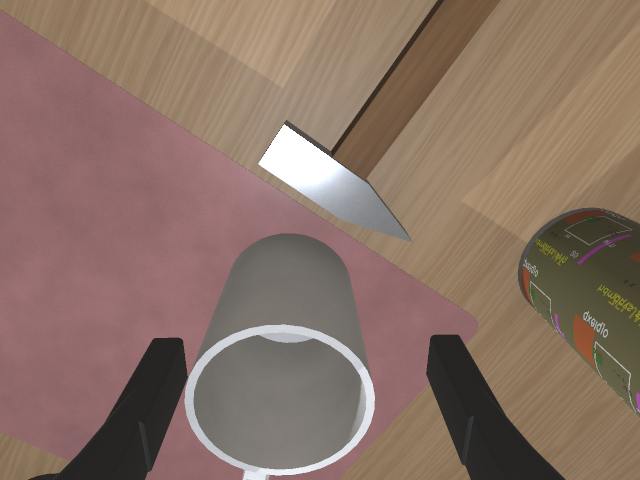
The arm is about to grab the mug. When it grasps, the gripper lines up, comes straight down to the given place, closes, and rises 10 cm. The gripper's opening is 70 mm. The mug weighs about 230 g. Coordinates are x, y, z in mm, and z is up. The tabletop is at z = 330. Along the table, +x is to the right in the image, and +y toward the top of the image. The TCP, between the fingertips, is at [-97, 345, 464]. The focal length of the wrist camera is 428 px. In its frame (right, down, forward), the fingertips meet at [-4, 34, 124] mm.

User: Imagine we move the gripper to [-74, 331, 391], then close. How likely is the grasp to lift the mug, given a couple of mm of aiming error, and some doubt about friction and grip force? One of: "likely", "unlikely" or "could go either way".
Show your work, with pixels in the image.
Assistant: Open fingertips: [281, 285] and [432, 284]
Their height above the table: 61 mm
Way in: a finger hits the mug at [268, 332].
Answer: unlikely
